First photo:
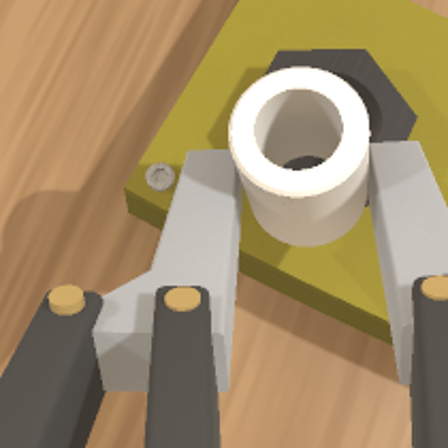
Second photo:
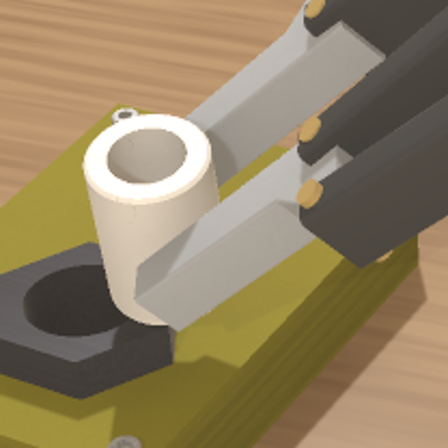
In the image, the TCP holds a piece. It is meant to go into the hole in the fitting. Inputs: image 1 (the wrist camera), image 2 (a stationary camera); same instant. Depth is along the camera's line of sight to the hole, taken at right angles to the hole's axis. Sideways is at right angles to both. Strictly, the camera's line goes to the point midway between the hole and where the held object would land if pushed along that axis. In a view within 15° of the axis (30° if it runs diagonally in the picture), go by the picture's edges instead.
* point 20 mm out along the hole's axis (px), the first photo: [346, 80]
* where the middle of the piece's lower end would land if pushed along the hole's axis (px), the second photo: [175, 317]
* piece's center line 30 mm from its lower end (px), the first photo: [298, 130]
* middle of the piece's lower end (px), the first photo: [308, 190]
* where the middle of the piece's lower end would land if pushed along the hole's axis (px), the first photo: [302, 202]
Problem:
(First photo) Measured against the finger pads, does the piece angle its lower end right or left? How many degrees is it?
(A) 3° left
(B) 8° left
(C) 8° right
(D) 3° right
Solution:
D
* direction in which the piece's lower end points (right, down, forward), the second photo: [0.10, 0.66, 0.75]
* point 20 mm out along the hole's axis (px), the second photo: [69, 209]
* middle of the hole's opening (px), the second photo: [82, 300]
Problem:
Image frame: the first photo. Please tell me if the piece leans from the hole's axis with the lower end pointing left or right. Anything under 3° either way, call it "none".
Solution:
right
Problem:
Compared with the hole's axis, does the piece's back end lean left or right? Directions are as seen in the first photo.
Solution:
left
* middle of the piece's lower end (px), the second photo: [170, 280]
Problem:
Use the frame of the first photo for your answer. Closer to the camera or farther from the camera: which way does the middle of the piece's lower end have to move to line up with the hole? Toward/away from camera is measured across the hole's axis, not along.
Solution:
farther
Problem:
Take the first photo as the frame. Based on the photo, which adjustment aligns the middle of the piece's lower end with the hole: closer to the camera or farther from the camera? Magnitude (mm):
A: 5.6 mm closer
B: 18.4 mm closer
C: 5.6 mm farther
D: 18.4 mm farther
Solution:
D
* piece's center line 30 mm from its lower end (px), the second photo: [147, 158]
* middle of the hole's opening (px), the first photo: [329, 120]
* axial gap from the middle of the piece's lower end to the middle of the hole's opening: 8.3 mm
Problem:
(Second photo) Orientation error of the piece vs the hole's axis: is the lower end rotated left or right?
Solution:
right
